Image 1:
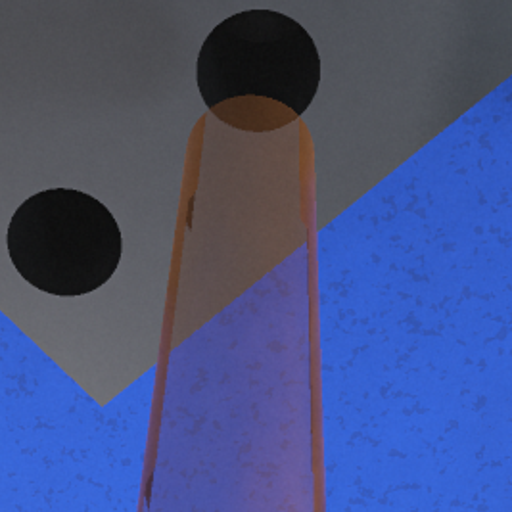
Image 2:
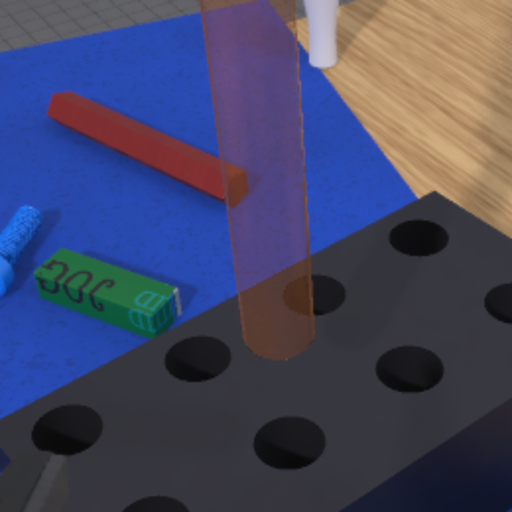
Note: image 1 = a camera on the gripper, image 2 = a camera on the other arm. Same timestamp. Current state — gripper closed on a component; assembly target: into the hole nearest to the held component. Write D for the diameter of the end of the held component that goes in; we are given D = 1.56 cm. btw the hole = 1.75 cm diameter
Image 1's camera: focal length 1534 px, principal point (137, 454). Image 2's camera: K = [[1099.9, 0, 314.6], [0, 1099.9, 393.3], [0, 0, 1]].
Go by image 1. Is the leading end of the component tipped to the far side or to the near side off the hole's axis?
Near side
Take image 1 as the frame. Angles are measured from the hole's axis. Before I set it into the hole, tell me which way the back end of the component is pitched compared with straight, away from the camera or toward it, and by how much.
Away from the camera by 4°
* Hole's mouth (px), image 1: (258, 71)
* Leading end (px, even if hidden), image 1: (249, 152)
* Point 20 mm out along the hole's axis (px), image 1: (255, 116)
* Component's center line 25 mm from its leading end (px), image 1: (245, 246)
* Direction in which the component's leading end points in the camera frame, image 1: [0.08, -0.57, 0.82]
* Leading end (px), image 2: (279, 336)
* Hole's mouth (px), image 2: (289, 442)
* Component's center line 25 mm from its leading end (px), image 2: (271, 251)
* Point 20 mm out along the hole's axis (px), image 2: (285, 383)
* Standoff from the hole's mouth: 34.4 mm
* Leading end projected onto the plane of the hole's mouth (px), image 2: (287, 442)
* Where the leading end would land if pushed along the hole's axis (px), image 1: (254, 71)
